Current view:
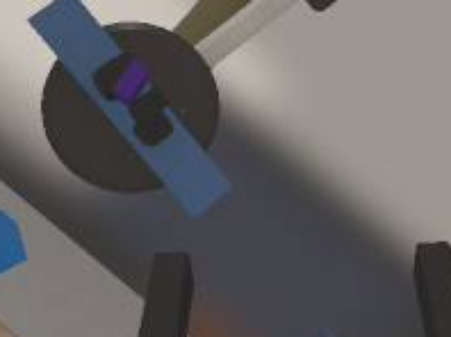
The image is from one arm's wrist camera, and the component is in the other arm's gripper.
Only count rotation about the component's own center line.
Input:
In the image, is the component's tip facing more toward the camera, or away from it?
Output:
toward
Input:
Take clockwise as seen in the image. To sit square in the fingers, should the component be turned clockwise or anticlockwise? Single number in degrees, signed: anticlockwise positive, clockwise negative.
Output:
-18
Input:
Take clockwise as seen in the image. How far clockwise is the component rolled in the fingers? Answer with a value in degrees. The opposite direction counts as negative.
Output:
-18
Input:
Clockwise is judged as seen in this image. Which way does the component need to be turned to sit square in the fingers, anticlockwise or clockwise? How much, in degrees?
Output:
18° clockwise
